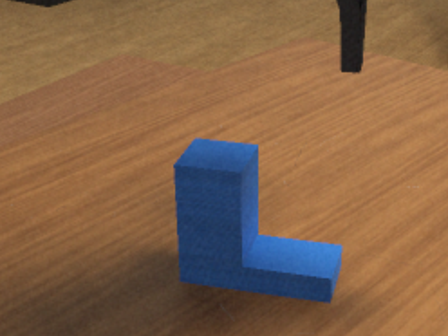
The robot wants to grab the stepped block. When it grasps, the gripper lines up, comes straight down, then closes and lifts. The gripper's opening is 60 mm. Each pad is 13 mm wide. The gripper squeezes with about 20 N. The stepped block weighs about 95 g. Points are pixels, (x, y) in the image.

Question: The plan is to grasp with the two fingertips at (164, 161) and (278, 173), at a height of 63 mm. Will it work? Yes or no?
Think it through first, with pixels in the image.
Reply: Way in: clear.
The fingers overlap it by 6 mm from their tips.
Width at the pads: 34 mm
Once gripped, the pads press on it head-on.
Weight: about 95 g
Center of mass: (235, 226), 10 mm horizontally from the middle of where it's gripped
The pads can hold that.
Answer: Yes
